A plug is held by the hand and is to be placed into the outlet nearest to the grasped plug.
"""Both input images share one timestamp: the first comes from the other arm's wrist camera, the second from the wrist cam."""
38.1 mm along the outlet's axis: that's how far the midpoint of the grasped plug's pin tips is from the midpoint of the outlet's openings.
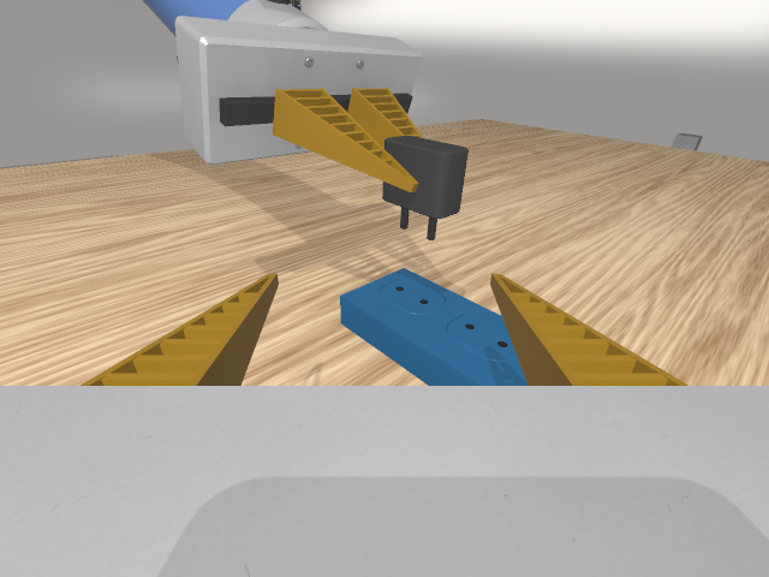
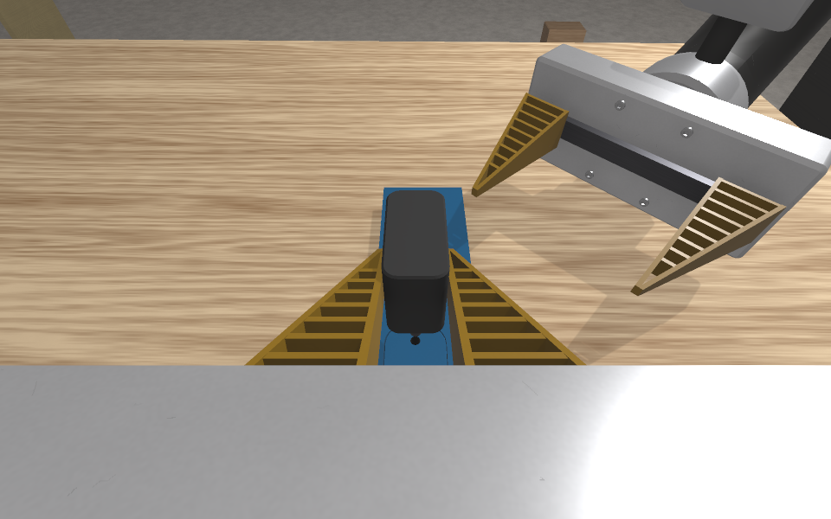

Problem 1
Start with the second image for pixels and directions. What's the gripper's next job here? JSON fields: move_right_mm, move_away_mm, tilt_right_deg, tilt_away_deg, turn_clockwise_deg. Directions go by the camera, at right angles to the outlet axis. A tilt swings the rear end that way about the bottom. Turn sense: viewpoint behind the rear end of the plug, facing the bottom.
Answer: {"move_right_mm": 0.0, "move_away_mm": 0.1, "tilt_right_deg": 0, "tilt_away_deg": 0, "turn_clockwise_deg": 0}
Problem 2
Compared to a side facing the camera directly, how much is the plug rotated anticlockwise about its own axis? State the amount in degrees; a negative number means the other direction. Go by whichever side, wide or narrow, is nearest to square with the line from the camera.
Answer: 0.0
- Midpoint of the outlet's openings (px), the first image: (411, 295)
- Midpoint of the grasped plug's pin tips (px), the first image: (416, 233)
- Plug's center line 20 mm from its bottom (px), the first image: (420, 196)
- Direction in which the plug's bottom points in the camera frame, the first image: [-0.04, 0.86, 0.51]
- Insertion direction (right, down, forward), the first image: [-0.04, 0.86, 0.51]
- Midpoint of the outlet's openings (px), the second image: (415, 358)
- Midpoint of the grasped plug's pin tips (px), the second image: (415, 311)
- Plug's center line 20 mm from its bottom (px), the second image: (415, 280)
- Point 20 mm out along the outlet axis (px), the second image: (415, 335)
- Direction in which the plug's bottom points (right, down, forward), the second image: [0.00, 0.66, 0.75]
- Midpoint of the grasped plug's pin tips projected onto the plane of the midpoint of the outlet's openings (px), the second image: (415, 358)
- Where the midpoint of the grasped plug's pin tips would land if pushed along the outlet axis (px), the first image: (411, 295)
